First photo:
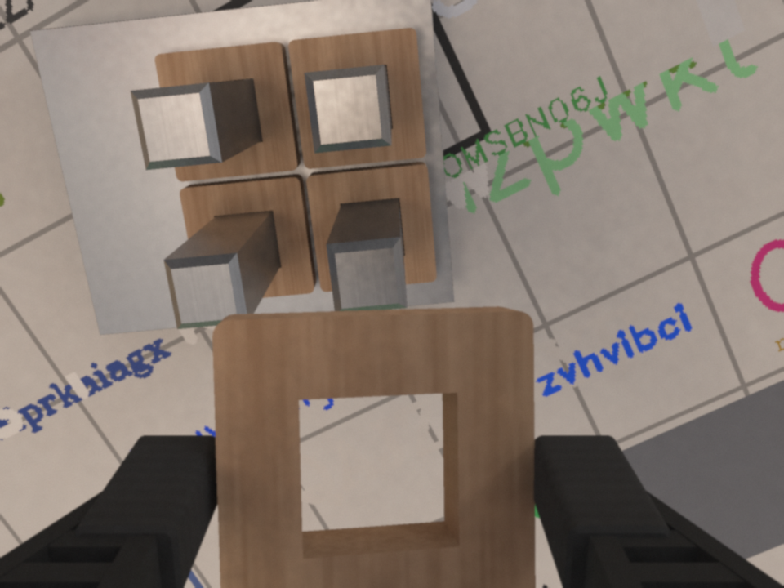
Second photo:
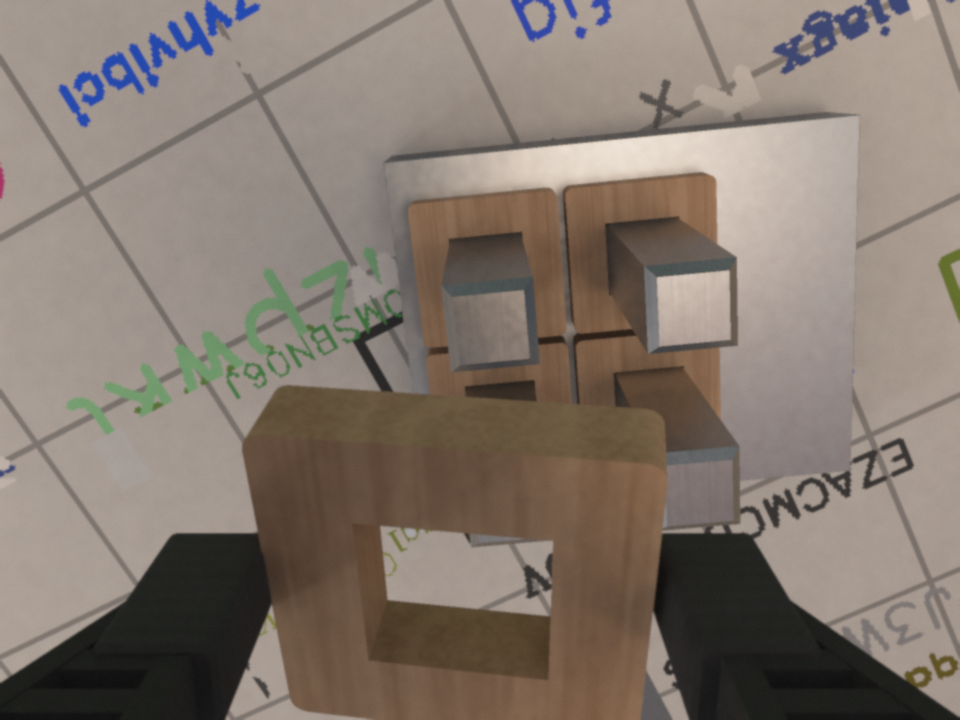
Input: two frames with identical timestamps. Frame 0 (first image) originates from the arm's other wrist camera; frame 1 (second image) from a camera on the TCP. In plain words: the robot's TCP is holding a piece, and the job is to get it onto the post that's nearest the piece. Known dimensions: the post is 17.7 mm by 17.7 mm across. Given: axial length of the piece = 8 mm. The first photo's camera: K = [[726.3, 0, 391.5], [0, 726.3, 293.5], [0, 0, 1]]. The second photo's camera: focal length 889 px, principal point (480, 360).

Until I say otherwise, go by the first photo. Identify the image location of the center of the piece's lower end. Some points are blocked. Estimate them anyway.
(372, 455)
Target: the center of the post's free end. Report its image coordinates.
(366, 278)
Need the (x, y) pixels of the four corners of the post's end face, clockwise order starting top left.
(334, 253), (392, 248), (398, 303), (341, 308)
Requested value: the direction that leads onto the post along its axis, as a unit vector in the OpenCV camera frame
[0.00, -0.29, 0.96]
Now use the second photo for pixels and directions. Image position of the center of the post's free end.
(491, 328)
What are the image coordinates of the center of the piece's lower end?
(468, 544)
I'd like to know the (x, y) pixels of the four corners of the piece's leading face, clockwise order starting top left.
(271, 382), (666, 408), (636, 684), (315, 649)
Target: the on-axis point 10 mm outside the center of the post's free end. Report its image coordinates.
(492, 342)
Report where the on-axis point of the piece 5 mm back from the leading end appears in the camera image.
(460, 579)
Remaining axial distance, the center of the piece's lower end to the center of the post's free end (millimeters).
83.8 mm
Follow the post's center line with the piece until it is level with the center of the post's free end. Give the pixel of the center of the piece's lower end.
(473, 331)
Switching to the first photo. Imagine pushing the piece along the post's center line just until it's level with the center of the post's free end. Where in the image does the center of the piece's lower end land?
(381, 276)
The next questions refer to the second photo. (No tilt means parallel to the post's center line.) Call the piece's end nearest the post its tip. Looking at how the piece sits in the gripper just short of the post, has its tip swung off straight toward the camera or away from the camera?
Its tip has swung 14° toward the camera.
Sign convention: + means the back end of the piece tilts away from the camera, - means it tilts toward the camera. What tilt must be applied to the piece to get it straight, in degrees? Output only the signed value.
-14
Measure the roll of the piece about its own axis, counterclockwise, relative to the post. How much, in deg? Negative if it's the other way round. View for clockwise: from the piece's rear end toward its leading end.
-6
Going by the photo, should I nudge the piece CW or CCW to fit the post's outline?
Nudge it 6° CCW.
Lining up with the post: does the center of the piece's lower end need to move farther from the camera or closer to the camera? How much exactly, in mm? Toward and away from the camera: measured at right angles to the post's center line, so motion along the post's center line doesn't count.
0.5 mm closer
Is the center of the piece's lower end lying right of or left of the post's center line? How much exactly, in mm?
3.5 mm left
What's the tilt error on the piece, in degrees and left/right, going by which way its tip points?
9° right
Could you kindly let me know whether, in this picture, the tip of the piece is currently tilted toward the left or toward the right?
The tip is tilted toward the right.
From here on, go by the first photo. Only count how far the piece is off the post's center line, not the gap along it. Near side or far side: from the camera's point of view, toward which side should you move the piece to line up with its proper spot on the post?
Far side
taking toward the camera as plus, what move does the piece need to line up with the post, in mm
-0.9 mm
